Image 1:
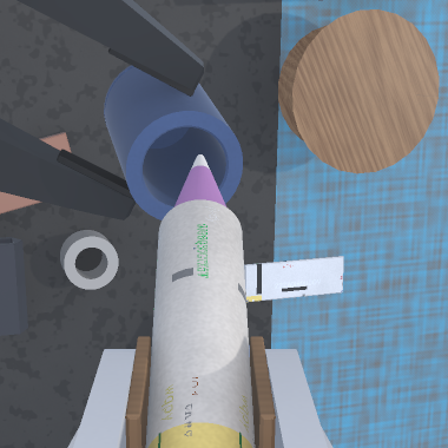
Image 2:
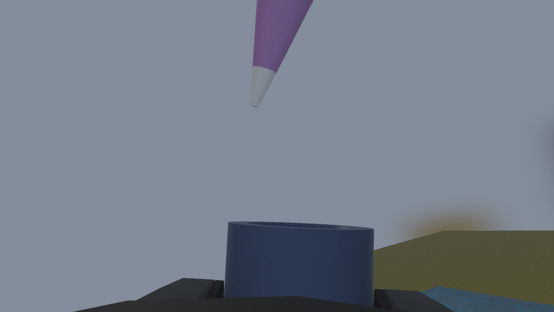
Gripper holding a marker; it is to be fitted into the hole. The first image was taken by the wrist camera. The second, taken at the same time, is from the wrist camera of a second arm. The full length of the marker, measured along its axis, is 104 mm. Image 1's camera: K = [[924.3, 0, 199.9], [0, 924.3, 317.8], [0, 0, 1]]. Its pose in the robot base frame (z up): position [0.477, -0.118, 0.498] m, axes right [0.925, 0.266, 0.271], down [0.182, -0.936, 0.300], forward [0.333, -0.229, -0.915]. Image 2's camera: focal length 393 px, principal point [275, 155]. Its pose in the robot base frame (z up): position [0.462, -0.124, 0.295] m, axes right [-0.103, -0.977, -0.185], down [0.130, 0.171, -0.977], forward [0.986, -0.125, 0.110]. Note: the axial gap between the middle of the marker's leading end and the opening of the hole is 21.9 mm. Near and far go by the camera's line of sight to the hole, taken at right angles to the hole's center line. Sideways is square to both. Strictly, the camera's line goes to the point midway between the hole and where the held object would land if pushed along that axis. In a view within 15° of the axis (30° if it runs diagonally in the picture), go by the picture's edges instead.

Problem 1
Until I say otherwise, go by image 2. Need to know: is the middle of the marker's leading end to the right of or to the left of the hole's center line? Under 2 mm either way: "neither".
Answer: left
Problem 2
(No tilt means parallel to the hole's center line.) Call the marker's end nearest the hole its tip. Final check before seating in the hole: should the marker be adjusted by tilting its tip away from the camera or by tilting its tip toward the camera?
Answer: It should be adjusted by tilting its tip 7° toward the camera.
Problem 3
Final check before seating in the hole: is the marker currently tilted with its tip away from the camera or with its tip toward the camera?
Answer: It is tilted with its tip 7° away from the camera.
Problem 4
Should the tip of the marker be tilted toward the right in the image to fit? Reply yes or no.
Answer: yes
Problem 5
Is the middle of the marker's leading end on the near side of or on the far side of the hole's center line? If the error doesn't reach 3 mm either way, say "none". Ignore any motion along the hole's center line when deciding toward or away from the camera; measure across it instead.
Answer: near side
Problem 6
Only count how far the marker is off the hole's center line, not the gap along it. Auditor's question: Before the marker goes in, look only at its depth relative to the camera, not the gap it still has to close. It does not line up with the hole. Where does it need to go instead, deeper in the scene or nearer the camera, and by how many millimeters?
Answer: Deeper in the scene, 5.5 mm
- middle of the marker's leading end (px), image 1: [200, 157]
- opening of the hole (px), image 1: [185, 168]
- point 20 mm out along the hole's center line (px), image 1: [202, 203]
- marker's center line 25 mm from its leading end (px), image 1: [200, 225]
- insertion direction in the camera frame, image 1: [-0.20, -0.51, 0.84]
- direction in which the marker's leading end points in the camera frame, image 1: [0.00, -0.64, 0.77]
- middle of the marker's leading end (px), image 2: [254, 106]
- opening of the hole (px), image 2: [300, 225]
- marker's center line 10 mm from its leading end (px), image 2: [268, 55]
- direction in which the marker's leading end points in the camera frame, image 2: [-0.26, 0.96, -0.01]
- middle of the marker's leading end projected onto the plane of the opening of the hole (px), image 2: [248, 224]
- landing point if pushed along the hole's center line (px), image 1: [180, 123]
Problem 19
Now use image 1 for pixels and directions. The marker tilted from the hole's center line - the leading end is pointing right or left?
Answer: right
